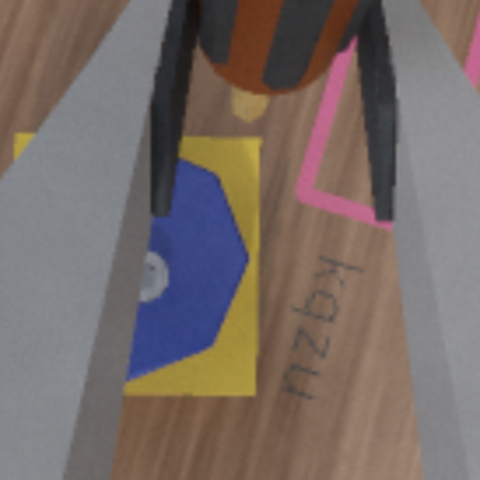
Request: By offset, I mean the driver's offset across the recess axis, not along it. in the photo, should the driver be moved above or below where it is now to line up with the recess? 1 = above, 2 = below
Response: 2
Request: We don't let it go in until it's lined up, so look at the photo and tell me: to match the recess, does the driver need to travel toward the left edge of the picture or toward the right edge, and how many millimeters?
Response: Toward the left edge, 15.3 mm
